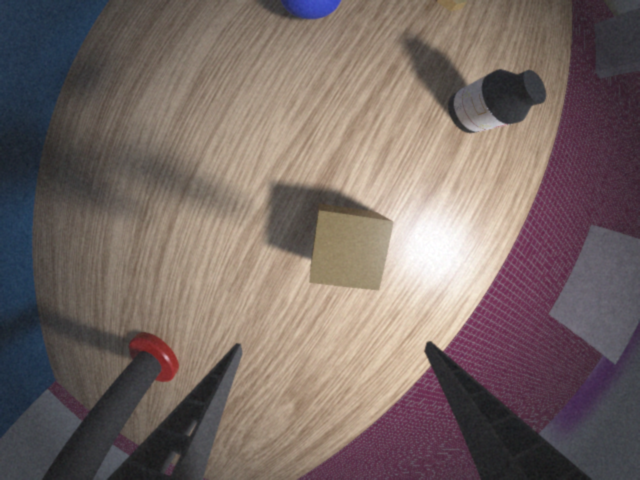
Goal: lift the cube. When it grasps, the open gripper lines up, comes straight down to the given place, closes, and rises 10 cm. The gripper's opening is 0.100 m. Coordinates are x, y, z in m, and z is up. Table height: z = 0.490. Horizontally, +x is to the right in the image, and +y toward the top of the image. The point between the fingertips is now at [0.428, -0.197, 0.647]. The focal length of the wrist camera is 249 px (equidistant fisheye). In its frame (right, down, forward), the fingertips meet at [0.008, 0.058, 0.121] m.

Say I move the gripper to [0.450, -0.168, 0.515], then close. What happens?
It's held firmly, and lifts cleanly.

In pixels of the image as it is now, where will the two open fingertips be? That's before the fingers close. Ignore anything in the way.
[298, 239] and [398, 240]

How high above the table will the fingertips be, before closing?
0.025 m
